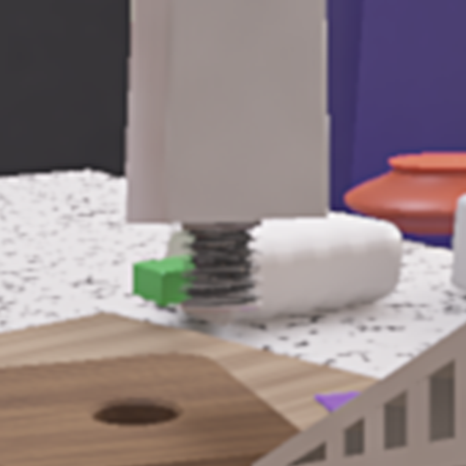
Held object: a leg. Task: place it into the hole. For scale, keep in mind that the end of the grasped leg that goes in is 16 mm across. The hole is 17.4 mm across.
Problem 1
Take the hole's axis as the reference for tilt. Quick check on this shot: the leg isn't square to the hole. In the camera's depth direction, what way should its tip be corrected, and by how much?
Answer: Away from the camera, 8°

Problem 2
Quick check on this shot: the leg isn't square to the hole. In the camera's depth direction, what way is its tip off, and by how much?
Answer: Toward the camera, 8°

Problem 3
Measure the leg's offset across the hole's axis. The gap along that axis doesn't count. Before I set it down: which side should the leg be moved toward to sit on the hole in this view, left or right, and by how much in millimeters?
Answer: Left, 16.3 millimeters
